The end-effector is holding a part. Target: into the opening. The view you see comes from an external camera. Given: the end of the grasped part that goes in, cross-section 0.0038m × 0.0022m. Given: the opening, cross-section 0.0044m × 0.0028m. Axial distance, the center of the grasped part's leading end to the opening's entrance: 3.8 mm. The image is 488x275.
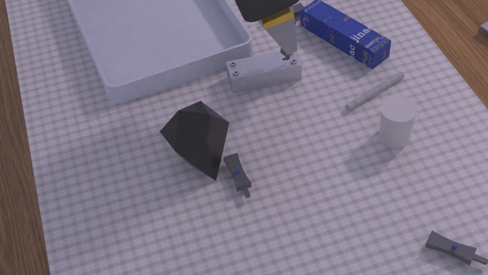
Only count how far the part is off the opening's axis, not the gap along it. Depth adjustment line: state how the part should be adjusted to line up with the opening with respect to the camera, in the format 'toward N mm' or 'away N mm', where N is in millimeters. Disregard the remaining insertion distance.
away 4.8 mm
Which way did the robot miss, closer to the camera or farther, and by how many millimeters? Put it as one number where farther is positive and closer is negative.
-4.8 mm
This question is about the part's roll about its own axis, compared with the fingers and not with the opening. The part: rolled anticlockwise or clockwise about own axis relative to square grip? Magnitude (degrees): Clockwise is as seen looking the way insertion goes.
Can't tell exactly from this view: probably between 16 deg clockwise and 61 deg anticlockwise. I'd look again from closer, or from another side.
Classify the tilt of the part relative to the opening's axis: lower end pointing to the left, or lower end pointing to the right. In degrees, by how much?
Can't tell exactly from this view: somewhere between 19 deg left and 19 deg right. A closer look or another angle would help.
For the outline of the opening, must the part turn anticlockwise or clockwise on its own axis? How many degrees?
Can't tell exactly from this view: probably between 53 deg clockwise and 25 deg anticlockwise. A closer look or another angle would help.
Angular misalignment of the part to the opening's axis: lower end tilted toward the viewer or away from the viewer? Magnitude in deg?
Can't tell exactly from this view: somewhere between 24 deg toward and 33 deg away. A closer look or another angle would help.
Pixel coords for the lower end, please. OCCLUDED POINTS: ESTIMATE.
[287, 59]
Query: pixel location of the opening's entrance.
[284, 59]
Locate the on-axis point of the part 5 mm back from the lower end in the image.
[287, 55]
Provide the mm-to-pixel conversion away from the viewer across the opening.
0.8
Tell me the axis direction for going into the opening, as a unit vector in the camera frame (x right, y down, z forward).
[0.06, 0.66, 0.75]
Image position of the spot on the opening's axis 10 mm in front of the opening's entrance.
[284, 50]
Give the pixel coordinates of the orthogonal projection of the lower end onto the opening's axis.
[284, 55]
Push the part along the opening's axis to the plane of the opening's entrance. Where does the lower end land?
[287, 62]
